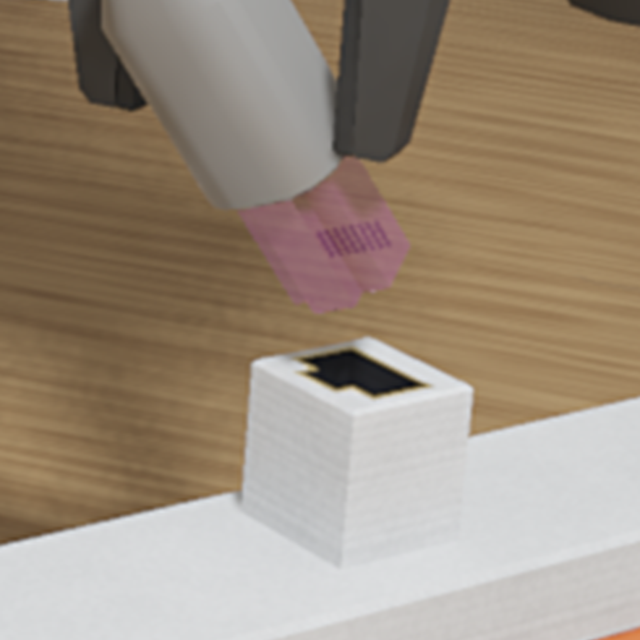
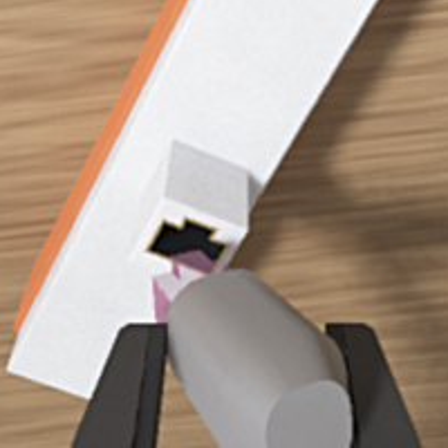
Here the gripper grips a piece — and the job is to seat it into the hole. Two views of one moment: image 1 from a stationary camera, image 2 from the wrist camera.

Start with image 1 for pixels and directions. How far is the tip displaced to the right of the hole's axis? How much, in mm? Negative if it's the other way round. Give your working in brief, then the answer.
Tip at [353, 276], hole at [362, 372]
Gap along the axis ≈ 10.9 mm
Pushed straight in, it lands at [345, 377]
Its miss has a component of 16.6 px to the left
Scale that way ≈ 9.78 px/mm
Offset = 16.6 / 9.78 = 1.7 mm
Answer: -1.7

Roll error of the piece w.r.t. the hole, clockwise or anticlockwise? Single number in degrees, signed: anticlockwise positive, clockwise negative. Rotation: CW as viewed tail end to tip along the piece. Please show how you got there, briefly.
Across its tip, its midline runs from [306, 285] to [401, 267]
Matched to the hole, that would run from [319, 268] to [388, 285]
So it's rolled about 26° anticlockwise
Answer: 26

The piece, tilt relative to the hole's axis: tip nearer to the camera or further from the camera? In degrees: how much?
16 deg further

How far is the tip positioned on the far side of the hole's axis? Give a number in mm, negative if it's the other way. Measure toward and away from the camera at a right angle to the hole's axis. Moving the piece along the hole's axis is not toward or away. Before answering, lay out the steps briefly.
Image 1: tip at [353, 276], hole at [362, 372]
Image 2: tip at [187, 288], hole at [187, 248]
Let g be the gap along the axis, d the offset away from image 1's camera, and s the offset to the right in image 1
s ≈ -1.7 mm
In image 1 it looks 9.6 mm out along the axis: 0.94 g + 0.35 d = 9.6
In image 2 it looks 0.7 mm across the axis (right is positive): 0.48 d - 0.88 s = 0.7
Solving: g = 10.8 mm, d = -1.7 mm
Answer: -1.7

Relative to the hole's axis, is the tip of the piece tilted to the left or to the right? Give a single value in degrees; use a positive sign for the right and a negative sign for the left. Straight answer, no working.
31
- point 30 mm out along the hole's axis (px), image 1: [385, 92]
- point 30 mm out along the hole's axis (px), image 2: [170, 413]
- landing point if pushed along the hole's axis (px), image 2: [191, 237]
